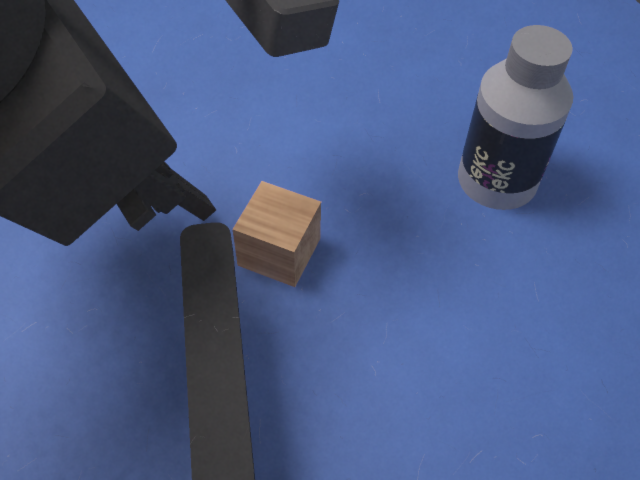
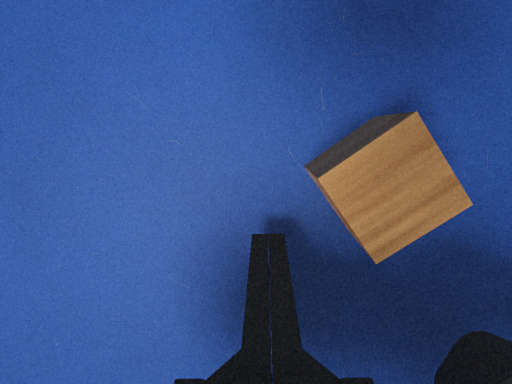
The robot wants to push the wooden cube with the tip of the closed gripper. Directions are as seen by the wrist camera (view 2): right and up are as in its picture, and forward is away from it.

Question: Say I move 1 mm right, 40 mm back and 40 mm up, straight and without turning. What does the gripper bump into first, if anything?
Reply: Nothing

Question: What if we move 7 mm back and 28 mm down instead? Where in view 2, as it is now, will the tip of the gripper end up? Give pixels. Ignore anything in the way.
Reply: [269, 323]

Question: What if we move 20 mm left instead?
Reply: [216, 242]

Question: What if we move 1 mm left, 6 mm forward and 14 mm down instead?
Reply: [264, 274]

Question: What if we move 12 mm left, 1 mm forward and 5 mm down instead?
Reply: [236, 254]
